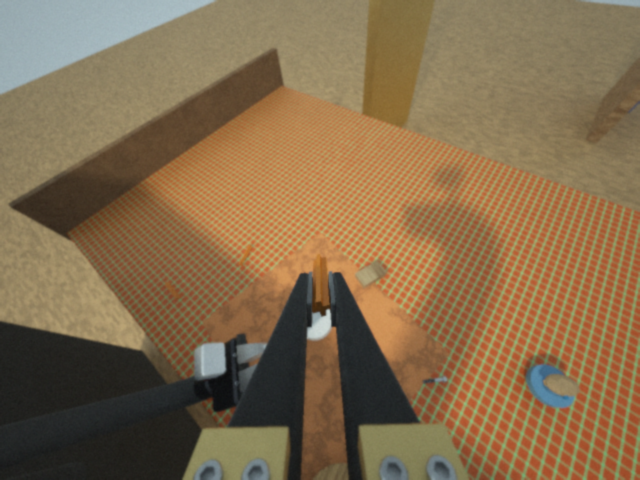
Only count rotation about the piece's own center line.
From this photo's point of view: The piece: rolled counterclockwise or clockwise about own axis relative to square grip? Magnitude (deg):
Counterclockwise, 17.0°
